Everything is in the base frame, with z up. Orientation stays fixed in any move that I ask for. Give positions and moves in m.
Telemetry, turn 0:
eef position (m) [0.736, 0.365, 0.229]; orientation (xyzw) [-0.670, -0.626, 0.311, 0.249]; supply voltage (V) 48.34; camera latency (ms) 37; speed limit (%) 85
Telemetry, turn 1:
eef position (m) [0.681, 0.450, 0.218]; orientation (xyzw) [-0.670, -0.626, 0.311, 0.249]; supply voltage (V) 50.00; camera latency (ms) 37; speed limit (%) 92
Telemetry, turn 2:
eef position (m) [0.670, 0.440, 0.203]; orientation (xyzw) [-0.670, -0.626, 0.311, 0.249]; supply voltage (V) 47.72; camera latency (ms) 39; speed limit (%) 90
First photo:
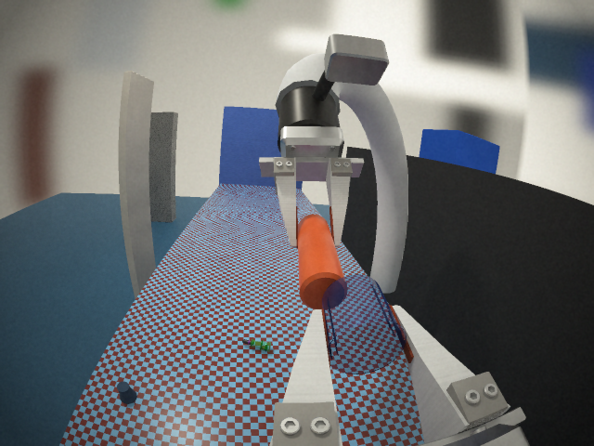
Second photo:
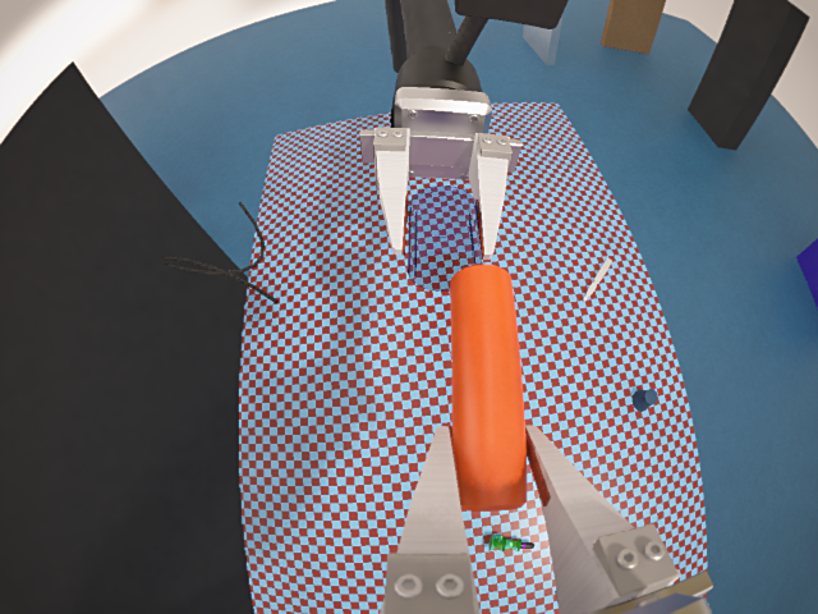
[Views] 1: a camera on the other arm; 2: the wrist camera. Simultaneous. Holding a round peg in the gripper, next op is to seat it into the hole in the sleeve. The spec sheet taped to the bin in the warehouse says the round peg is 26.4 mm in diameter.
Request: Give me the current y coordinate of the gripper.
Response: 0.440

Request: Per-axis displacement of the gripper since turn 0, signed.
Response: [-0.066, 0.075, -0.026]
